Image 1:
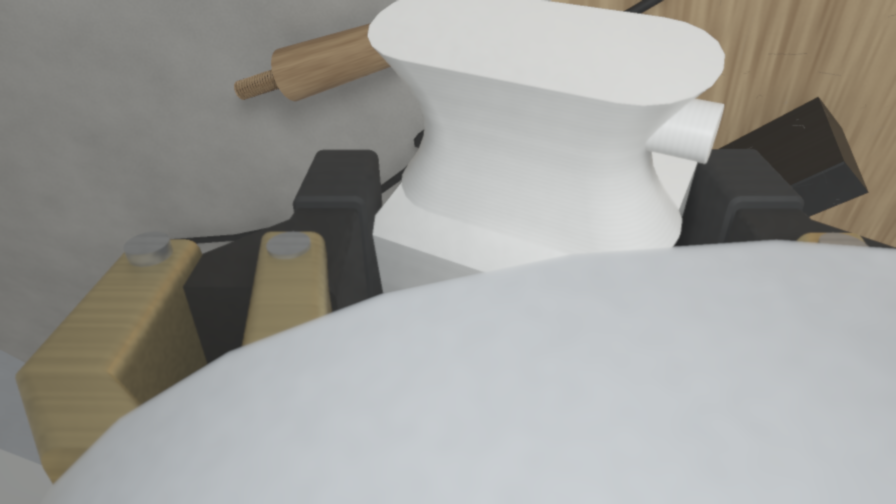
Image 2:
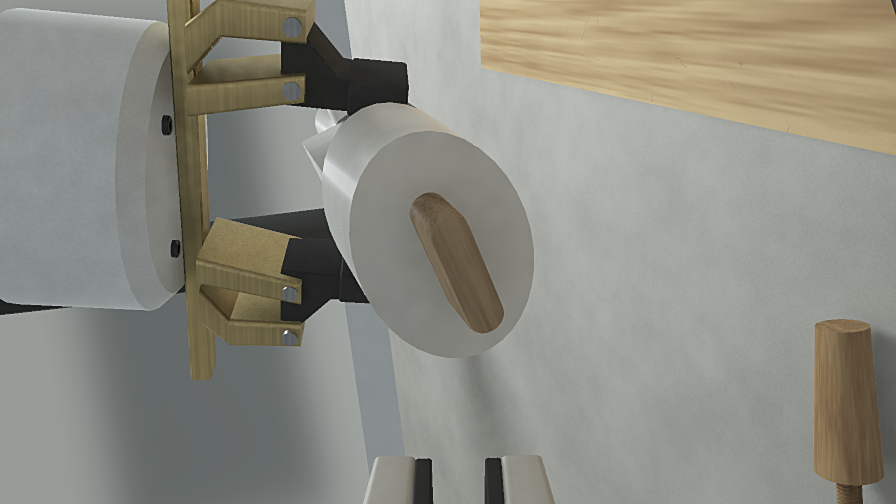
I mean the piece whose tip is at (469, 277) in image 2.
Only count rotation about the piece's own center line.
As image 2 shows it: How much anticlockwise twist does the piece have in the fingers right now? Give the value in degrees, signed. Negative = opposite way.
27
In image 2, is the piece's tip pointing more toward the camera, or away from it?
Toward
